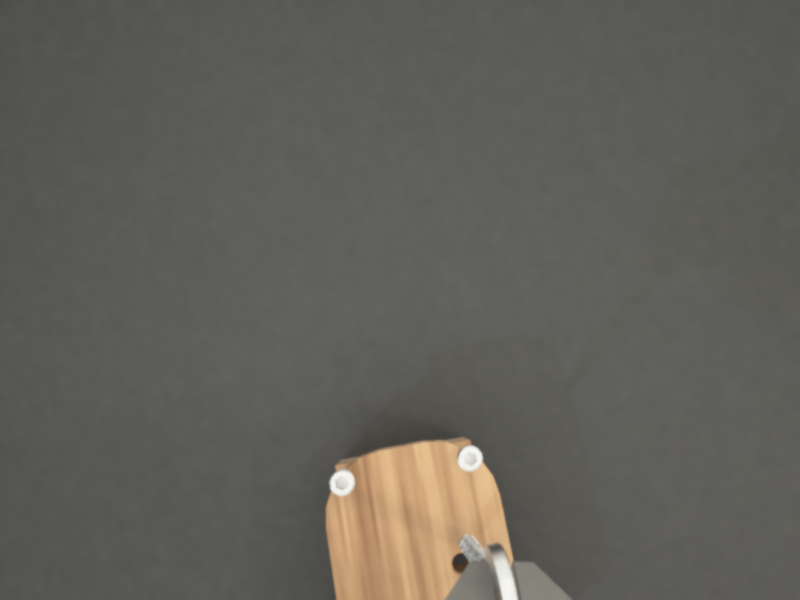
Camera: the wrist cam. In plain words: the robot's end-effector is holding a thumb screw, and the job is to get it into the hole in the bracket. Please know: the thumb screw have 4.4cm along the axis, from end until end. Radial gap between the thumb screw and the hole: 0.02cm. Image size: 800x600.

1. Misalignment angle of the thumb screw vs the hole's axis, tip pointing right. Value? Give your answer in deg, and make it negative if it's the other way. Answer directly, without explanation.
-1.4

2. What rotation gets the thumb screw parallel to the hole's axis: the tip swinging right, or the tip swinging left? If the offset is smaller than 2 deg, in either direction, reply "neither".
neither

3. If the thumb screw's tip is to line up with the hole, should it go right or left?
Left

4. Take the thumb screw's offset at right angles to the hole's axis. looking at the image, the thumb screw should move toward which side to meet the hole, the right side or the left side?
the left side

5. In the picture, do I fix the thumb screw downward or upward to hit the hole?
Fix it downward in the picture.

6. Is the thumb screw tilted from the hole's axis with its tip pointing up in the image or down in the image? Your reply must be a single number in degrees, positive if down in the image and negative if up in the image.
1.1
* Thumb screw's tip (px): [467, 543]
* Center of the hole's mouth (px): [461, 563]
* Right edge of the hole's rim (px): [471, 563]
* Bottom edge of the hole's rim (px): [462, 573]
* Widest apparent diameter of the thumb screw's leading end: 18 px
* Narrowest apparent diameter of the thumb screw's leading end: 17 px
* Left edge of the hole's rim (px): [452, 563]
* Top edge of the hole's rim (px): [461, 553]
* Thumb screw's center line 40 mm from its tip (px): [505, 595]
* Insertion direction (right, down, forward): [-0.01, 0.19, 0.98]
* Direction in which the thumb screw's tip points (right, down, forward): [-0.04, 0.21, 0.98]
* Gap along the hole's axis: 2.4 mm
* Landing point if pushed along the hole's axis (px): [466, 540]
